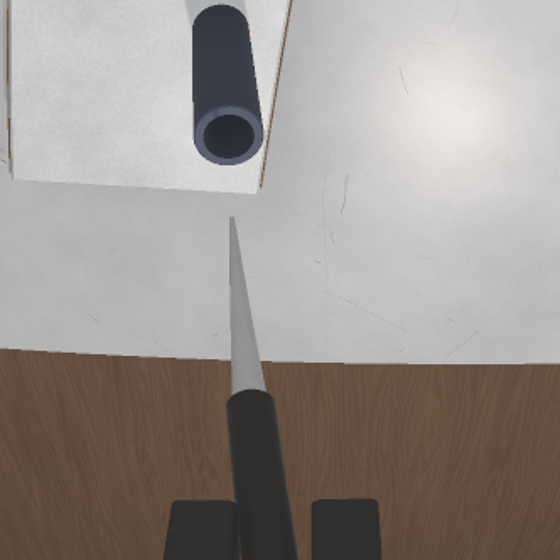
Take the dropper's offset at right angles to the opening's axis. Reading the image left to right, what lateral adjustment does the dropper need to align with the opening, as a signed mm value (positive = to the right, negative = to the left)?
+1 mm
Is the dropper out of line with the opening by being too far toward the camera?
No
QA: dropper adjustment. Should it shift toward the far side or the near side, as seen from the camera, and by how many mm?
Near side, 7 mm
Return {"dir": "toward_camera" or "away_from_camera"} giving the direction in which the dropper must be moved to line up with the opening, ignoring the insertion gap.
{"dir": "toward_camera"}
